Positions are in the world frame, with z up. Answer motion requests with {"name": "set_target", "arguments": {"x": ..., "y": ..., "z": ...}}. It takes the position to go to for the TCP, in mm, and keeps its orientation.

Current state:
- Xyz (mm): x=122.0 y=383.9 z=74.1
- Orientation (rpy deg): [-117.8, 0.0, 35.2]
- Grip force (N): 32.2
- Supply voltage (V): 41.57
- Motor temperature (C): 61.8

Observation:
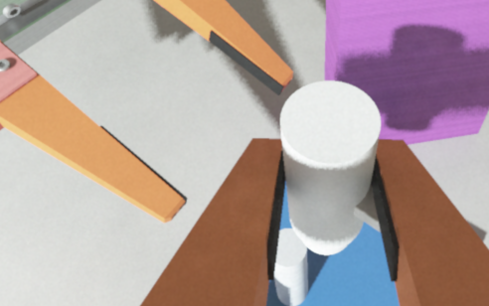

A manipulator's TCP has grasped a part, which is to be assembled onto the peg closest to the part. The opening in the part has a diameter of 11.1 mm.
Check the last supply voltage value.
41.57 V
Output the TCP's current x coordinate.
122.0
